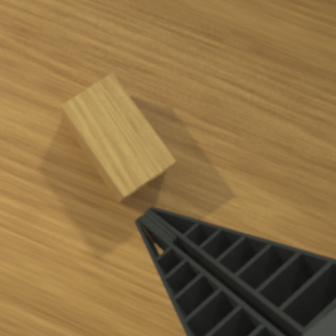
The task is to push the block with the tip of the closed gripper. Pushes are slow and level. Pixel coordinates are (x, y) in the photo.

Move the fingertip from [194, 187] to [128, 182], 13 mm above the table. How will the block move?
It slides, and turns clockwise by about 15° (seen from above).
